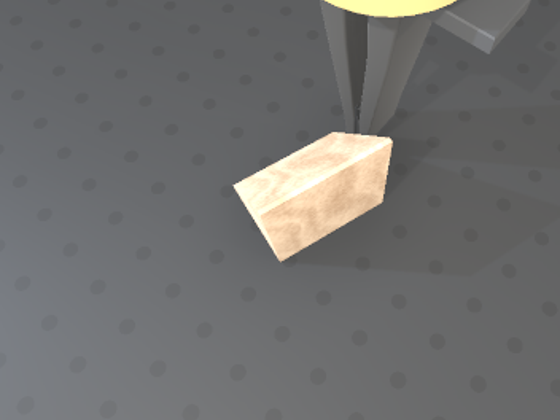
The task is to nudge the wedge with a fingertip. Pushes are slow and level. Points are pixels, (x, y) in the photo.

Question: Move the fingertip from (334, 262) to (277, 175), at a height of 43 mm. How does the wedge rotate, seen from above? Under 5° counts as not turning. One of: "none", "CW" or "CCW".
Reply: CW
